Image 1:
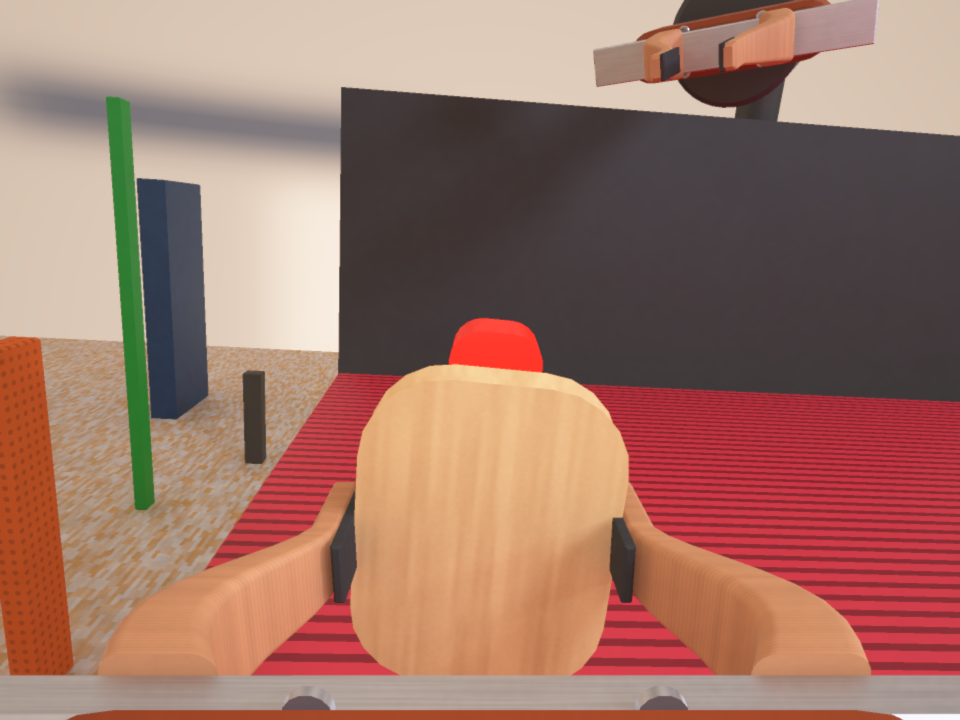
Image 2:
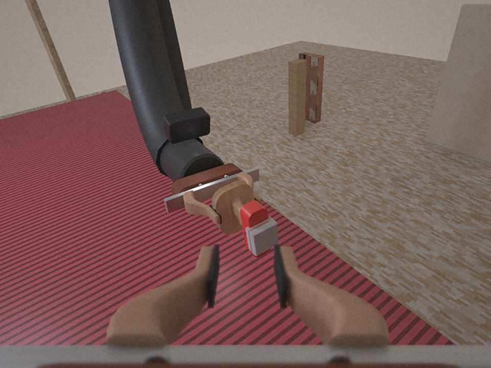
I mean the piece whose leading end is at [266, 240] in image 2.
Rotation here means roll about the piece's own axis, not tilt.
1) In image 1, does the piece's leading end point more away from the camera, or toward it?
Away
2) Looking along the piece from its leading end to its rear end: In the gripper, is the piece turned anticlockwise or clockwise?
Anticlockwise
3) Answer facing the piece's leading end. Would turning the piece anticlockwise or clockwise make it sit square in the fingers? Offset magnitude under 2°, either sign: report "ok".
Clockwise
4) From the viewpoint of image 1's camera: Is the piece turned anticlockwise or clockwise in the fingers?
Clockwise
